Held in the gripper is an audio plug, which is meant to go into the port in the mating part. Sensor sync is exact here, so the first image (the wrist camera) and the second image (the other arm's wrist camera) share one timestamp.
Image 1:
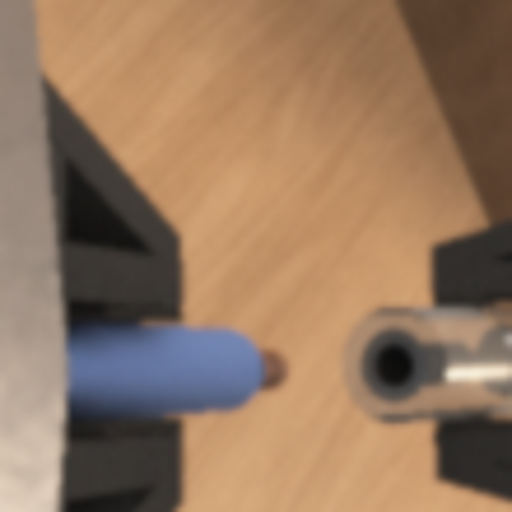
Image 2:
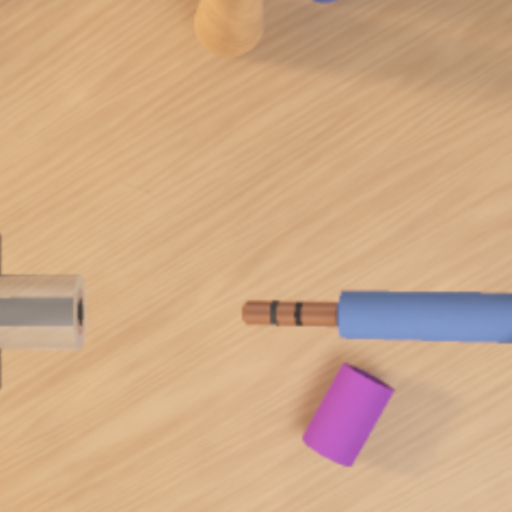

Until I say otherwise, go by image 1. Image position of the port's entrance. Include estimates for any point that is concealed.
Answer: (394, 365)
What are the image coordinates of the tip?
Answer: (270, 370)
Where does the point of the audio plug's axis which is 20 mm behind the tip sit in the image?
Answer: (200, 370)
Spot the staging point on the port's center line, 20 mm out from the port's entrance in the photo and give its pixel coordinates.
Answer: (293, 370)
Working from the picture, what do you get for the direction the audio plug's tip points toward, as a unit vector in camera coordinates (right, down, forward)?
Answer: [0.25, -0.01, 0.97]
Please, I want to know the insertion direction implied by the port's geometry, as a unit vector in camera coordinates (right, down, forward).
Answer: [0.46, -0.03, 0.89]
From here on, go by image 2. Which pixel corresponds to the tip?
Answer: (243, 312)
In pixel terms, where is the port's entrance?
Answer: (80, 311)
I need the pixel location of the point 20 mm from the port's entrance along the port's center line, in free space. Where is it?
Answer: (216, 311)
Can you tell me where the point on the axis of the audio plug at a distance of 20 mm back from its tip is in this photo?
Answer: (386, 315)
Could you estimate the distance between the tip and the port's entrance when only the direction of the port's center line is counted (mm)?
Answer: 23.9
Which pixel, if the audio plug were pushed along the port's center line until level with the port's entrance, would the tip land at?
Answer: (80, 312)
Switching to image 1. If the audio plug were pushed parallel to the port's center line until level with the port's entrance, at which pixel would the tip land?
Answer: (393, 364)
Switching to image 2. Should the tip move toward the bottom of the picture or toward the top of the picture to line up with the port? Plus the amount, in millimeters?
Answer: 0.1 mm up
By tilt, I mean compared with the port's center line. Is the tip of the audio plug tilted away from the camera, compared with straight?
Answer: Yes
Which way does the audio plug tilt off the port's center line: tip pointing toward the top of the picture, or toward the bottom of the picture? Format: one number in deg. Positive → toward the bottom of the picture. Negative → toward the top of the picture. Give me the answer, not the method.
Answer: -1
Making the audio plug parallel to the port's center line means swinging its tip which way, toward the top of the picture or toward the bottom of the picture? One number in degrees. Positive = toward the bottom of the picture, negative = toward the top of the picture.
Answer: 1
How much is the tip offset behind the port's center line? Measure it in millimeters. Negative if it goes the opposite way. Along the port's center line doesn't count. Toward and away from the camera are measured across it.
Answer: 0.1
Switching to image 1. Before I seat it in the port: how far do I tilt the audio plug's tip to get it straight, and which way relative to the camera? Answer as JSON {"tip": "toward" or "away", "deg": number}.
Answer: {"tip": "toward", "deg": 13}
